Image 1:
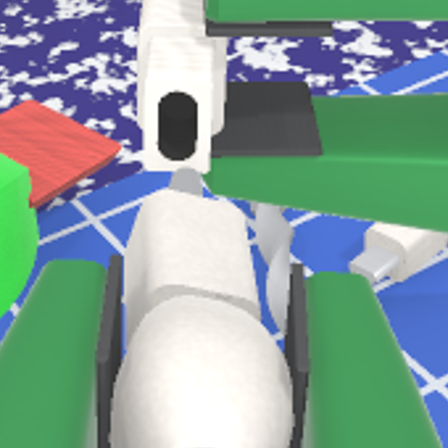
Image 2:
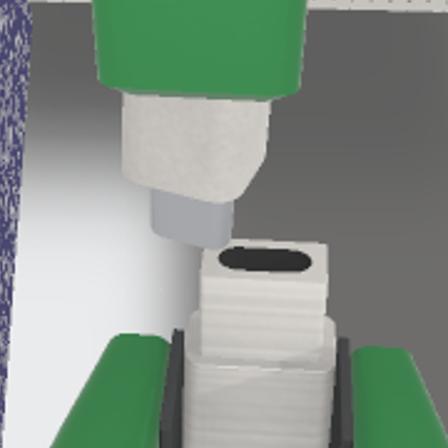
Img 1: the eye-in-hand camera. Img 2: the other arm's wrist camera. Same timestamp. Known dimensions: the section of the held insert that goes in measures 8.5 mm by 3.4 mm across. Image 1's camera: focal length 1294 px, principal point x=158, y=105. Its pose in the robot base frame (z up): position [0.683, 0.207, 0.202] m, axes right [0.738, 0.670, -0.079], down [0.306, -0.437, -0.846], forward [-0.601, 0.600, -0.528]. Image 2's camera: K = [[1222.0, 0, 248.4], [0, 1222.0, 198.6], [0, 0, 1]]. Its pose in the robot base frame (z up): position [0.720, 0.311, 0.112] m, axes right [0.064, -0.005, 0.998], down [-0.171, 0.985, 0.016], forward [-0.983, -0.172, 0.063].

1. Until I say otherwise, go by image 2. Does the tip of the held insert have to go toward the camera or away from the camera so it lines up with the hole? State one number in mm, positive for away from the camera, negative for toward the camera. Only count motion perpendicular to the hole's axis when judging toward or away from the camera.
0.2
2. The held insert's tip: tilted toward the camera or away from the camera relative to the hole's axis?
away
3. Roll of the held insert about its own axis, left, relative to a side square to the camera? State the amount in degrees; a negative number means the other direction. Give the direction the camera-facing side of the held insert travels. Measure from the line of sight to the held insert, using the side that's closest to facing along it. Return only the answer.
19
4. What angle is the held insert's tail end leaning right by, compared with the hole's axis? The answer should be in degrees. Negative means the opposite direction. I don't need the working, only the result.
2
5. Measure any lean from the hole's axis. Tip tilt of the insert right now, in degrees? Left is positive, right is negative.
+2°
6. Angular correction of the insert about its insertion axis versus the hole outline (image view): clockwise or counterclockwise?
counterclockwise
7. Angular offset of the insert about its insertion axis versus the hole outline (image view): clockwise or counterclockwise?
clockwise
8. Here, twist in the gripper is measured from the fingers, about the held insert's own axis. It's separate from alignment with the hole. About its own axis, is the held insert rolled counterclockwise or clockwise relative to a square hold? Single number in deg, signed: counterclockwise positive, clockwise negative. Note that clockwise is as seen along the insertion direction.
-16
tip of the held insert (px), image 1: x=179, y=195
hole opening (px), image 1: x=177, y=126
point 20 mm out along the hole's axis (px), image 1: x=168, y=235
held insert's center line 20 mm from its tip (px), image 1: x=190, y=305
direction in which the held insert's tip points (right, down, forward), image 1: [-0.04, -0.50, 0.86]
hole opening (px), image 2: x=265, y=259
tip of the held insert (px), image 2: x=190, y=234
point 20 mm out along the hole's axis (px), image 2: x=274, y=78
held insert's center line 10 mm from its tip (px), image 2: x=195, y=150
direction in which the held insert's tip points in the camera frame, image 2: [-0.07, 0.82, 0.57]
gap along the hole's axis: 2.9 mm
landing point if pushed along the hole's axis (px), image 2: x=189, y=258
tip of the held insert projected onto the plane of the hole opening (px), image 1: x=180, y=181
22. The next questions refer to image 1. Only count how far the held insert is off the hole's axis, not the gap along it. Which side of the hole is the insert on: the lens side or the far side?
the far side
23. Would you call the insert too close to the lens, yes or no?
No
